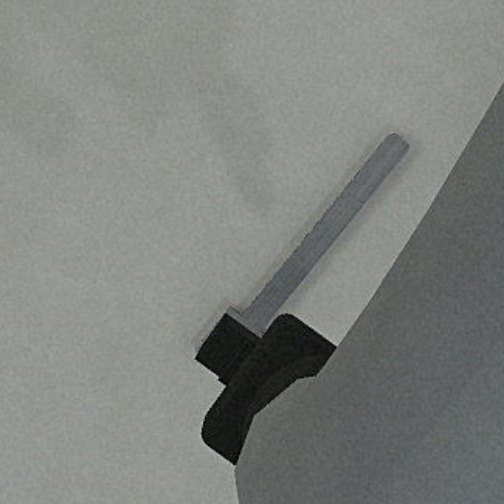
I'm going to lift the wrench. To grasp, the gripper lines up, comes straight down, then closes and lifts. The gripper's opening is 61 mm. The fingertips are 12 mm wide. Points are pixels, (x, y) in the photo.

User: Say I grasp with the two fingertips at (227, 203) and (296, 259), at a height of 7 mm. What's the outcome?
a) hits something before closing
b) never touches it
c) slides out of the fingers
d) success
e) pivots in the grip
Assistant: a
